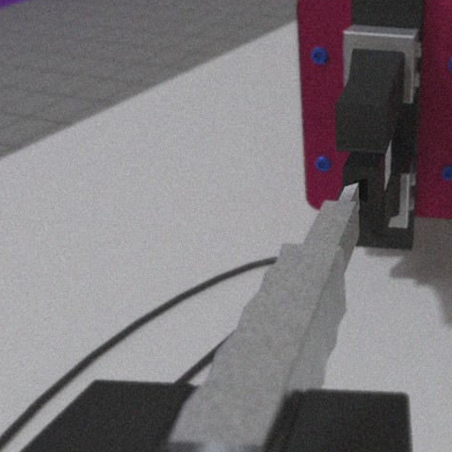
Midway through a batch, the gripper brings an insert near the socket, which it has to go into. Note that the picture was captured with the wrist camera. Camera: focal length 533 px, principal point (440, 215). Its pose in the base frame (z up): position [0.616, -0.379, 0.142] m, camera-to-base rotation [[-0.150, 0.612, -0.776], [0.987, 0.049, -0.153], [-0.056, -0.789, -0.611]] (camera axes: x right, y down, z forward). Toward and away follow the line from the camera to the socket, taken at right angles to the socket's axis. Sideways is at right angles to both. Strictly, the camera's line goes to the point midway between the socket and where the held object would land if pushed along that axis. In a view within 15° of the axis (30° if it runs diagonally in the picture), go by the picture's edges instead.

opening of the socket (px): (360, 190)
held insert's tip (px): (352, 195)
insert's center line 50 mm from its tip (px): (267, 386)
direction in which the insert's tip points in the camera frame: [0.02, -0.43, 0.90]
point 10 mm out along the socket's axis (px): (352, 210)
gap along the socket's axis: 11.1 mm
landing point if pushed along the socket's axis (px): (361, 174)
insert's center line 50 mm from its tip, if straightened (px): (267, 386)
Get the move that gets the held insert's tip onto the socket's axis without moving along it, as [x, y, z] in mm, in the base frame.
[0.9, -0.5, -3.6]
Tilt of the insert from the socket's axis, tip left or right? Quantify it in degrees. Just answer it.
0°
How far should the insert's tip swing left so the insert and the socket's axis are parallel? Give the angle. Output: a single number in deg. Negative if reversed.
0
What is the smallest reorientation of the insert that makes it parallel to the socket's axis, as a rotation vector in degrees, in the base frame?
[0, 0, 0]
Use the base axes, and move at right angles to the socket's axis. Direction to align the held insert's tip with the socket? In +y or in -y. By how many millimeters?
-y, 0.5 mm
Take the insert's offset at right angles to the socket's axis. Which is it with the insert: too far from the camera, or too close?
Too close to the camera, 3.5 mm.
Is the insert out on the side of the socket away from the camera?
No
